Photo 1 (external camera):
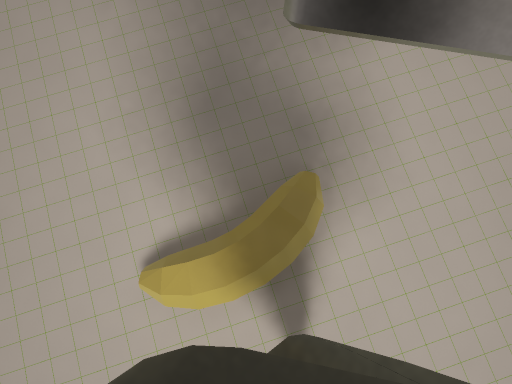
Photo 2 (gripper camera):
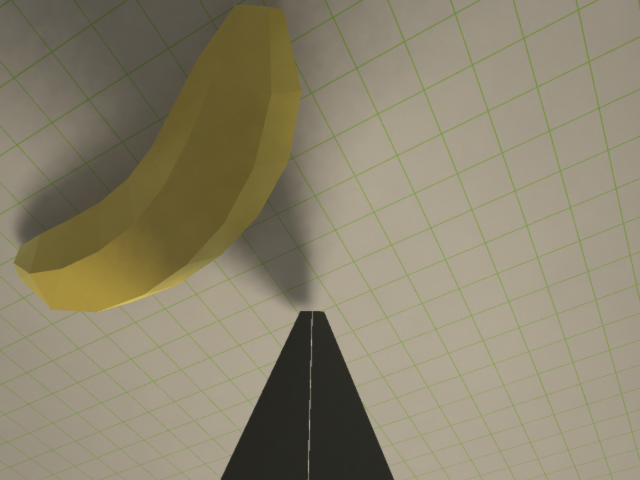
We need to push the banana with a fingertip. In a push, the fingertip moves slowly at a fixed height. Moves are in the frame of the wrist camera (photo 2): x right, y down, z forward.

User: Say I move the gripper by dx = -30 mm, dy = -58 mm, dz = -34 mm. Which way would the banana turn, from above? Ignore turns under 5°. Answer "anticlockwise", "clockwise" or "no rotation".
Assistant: anticlockwise
